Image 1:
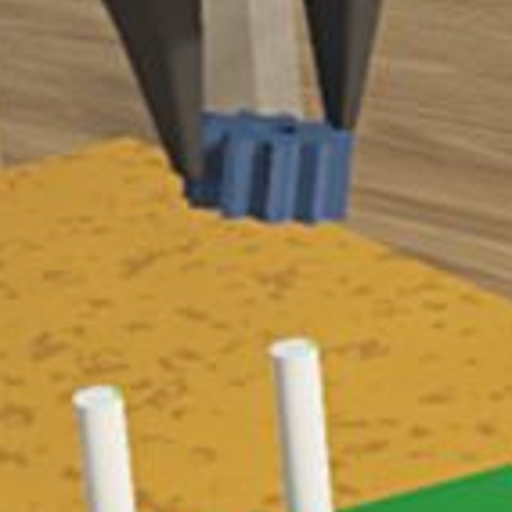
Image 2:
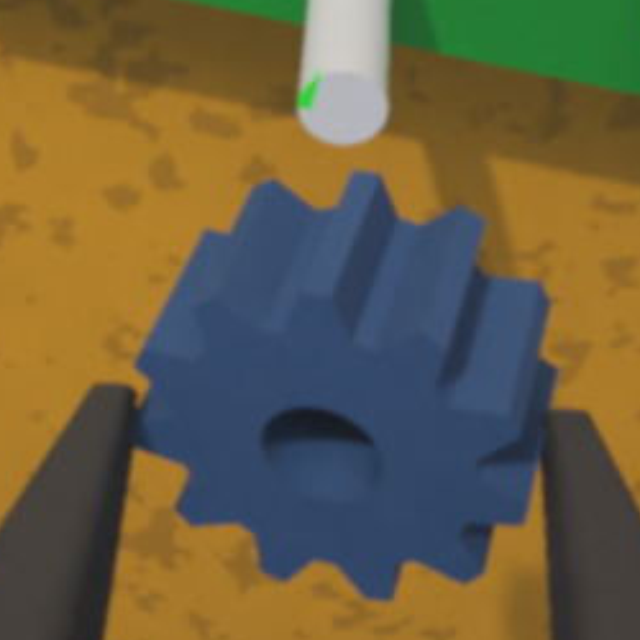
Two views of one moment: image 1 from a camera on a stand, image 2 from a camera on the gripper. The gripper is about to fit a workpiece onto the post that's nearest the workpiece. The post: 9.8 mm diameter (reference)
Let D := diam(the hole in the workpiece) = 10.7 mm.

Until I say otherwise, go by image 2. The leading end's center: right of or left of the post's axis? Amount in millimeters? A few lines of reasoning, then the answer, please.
Leading end at x=368, y=325, post at x=342, y=108
Gap along the axis ≈ 33.4 mm
Pushed straight on, it lands at x=375, y=116
Its miss has a component of 33.0 px right
Scale that way ≈ 9.17 px/mm
Offset = 33.0 / 9.17 = 3.6 mm
Final answer: right, 3.6 mm
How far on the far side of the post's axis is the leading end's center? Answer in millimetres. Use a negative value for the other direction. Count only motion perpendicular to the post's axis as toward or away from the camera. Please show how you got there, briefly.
Image 2: leading end at x=368, y=325, post at x=342, y=108
Image 1: leading end at x=264, y=205, post at x=293, y=348
Let g be the gap along the axis, d the offset away from image 2's camera, and s the offset to the right in image 2
s ≈ 3.6 mm
In image 2 it looks 19.8 mm out along the axis: 0.58 g + 0.82 d - 0.01 s = 19.8
In image 1 it looks 30.2 mm out along the axis: 0.92 g + 0.33 d - 0.21 s = 30.2
Solving: g = 33.5 mm, d = 0.5 mm
Final answer: 0.5
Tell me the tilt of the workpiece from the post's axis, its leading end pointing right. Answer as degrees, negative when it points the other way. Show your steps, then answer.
Leading end at x=368, y=325
10 mm back along its center line: x=341, y=399
If it were straight, that would be at x=366, y=403
The difference has a component of 25.0 px left
At about 11.49 px/mm, that's 25.0 / 11.49 = 2.2 mm
Its tail end leans asin(2.2 / 10) = 13° that way, so its leading end points right
Final answer: 13
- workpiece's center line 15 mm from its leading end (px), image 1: x=271, y=136
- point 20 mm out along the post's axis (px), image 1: x=285, y=261
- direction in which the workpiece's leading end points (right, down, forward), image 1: [-0.09, 0.98, 0.18]
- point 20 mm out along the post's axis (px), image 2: x=335, y=224
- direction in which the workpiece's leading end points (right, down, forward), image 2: [0.30, -0.52, 0.80]
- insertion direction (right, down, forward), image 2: [0.09, -0.55, 0.83]
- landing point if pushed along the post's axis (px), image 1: x=277, y=352
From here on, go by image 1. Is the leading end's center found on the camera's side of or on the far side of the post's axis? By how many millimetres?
camera's side, 1.3 mm
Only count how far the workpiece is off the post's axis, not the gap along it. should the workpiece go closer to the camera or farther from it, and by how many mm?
farther from the camera, 1.3 mm
